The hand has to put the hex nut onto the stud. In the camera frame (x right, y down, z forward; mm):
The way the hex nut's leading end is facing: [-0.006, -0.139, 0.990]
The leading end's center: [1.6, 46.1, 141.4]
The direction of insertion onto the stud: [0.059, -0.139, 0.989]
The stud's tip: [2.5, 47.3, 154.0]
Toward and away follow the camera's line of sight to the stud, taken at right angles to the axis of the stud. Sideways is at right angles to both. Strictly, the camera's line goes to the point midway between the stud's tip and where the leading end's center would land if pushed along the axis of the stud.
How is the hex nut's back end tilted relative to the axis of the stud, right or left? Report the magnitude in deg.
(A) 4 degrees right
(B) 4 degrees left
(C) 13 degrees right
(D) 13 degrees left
A
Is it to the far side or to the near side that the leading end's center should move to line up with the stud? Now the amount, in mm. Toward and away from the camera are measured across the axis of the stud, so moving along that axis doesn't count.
2.9 mm to the far side
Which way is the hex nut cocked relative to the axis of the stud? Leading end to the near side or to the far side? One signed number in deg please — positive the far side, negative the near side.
0
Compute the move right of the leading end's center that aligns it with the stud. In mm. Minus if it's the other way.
0.5
